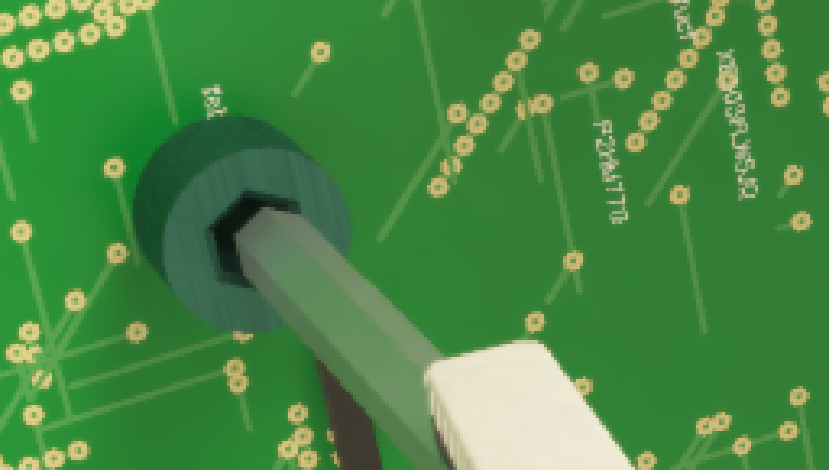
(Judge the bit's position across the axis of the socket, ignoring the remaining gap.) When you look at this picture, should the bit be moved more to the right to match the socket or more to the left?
left
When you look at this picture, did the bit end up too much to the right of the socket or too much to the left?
right
